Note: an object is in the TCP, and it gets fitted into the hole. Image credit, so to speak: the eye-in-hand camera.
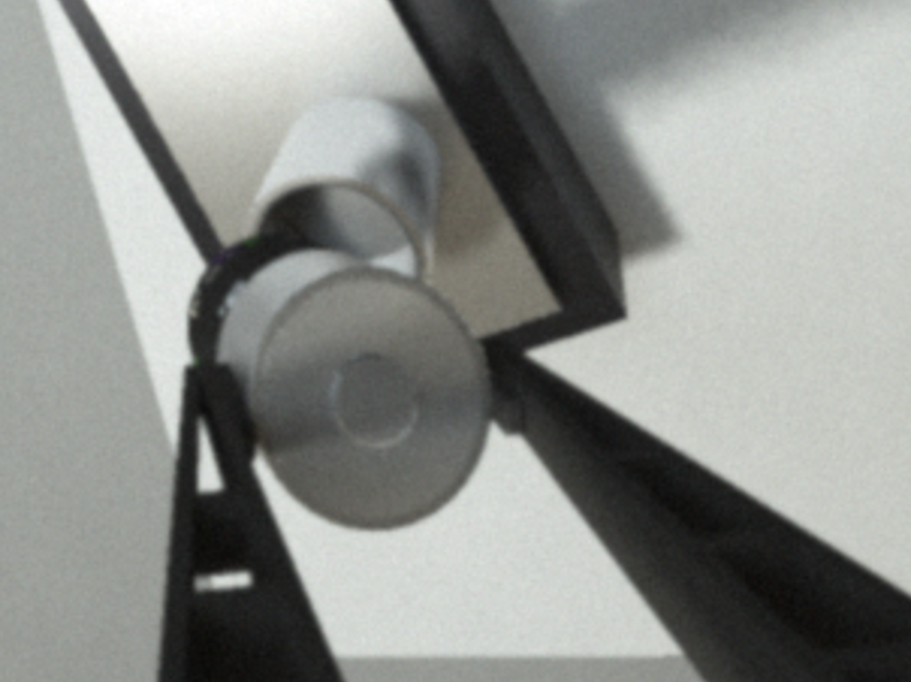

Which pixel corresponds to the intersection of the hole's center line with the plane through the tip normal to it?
(287, 404)
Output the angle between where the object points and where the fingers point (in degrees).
15°
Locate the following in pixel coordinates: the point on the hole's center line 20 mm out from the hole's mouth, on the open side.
(313, 323)
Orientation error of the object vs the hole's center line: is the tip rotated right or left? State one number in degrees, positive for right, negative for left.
-14
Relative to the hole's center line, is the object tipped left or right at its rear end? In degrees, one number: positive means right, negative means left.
+14
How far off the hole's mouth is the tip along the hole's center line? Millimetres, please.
42.4 mm
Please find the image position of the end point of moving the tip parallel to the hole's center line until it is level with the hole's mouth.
(323, 198)
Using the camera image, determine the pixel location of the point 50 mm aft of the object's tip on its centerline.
(372, 397)
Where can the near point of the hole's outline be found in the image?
(356, 194)
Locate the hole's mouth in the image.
(332, 263)
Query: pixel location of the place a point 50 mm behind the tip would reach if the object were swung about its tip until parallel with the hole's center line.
(183, 574)
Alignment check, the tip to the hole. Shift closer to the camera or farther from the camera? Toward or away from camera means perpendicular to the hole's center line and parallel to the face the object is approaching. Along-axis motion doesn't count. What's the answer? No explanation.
Farther
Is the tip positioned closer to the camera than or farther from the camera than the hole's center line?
Closer
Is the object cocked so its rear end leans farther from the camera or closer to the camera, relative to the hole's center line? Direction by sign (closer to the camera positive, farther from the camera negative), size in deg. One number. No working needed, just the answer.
+29
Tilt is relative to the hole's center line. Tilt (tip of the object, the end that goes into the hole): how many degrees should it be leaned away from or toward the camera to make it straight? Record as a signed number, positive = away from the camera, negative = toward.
-29°
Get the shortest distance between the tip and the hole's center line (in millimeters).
12.1 mm
